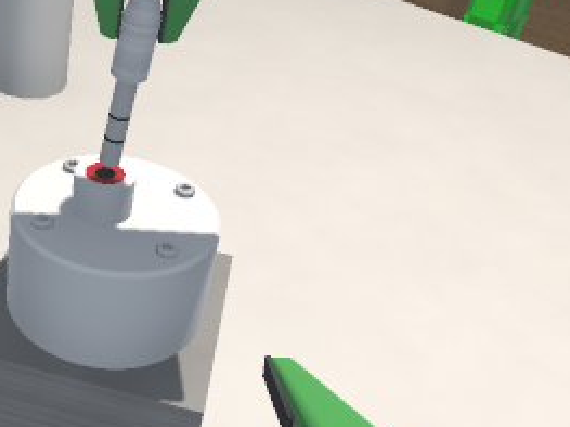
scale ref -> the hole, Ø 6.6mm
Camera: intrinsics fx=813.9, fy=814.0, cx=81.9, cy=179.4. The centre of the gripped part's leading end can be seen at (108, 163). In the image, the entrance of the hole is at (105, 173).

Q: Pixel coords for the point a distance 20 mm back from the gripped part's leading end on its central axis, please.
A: (121, 105)

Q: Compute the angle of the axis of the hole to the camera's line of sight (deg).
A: 58°

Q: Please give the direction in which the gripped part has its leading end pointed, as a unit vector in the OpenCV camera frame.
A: [-0.17, 0.83, 0.54]

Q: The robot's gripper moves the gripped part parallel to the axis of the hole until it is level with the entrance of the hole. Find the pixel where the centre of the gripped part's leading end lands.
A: (106, 178)

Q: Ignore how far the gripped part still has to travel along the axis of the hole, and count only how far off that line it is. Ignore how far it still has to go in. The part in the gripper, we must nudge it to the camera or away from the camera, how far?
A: Away from the camera, 3.2 mm.

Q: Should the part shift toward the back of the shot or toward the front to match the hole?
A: Toward the back

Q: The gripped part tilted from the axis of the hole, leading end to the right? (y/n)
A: no

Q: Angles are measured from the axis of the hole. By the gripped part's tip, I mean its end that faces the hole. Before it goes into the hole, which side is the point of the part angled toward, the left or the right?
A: It's angled toward the left.
